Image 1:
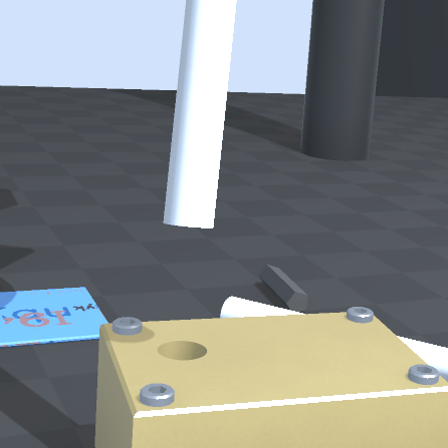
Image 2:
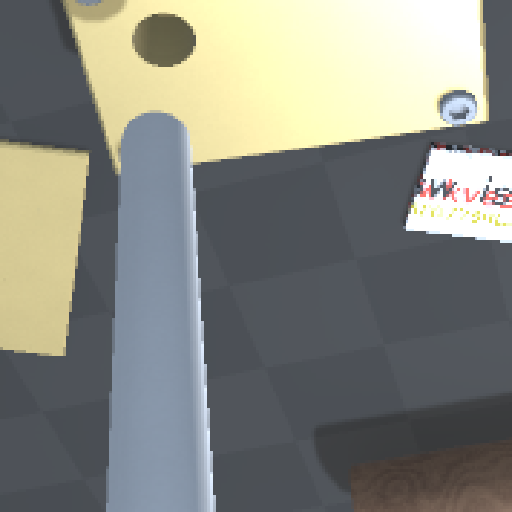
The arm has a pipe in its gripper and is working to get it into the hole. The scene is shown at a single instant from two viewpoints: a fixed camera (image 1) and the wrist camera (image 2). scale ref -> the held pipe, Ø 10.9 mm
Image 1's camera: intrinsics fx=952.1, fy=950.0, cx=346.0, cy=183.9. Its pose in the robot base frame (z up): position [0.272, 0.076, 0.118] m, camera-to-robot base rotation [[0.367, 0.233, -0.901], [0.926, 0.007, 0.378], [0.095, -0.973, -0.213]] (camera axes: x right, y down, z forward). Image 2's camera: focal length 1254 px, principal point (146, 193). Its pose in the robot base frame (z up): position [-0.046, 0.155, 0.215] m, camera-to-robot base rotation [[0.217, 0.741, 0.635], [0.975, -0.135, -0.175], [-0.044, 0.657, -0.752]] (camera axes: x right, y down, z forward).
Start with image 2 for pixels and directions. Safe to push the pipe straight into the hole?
No. Tilt the pipe's tail end 12° to the far side, pivoting on its leading end. Move the pipe 0.6 mm to the far side. Then push it straight in.
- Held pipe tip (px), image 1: (188, 225)
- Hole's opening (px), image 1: (182, 350)
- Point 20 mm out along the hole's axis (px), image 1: (187, 265)
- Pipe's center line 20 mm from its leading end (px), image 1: (197, 134)
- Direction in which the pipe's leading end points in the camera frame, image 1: [-0.10, 0.99, 0.01]
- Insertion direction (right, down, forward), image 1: [-0.09, 0.97, 0.21]
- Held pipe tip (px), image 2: (155, 142)
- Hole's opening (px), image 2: (163, 40)
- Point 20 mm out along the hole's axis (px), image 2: (159, 110)
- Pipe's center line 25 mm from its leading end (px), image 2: (156, 224)
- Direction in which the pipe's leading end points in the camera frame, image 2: [0.00, -0.49, 0.87]
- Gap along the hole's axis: 29.2 mm
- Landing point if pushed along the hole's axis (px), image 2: (161, 37)
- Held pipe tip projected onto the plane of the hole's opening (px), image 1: (180, 349)
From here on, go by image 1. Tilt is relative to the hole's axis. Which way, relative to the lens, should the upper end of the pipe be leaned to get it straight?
Toward the lens
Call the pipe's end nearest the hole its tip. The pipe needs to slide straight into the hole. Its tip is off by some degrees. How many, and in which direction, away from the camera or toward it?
12 degrees, toward the camera.
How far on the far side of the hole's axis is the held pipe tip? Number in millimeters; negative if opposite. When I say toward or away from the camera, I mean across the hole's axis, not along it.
0.6
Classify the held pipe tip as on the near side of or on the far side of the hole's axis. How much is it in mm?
Far side, 0.6 mm
